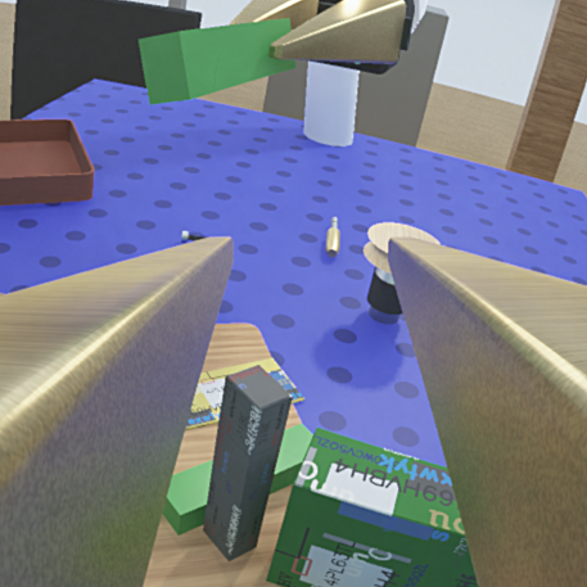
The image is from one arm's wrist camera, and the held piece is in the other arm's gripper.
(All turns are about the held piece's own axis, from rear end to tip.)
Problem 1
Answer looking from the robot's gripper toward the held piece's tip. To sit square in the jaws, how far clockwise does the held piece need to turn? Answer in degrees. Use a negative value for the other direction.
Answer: -16

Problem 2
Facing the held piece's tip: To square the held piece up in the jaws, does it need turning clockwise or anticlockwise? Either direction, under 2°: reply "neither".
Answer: Clockwise

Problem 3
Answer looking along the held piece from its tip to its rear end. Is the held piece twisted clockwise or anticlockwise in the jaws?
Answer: Anticlockwise
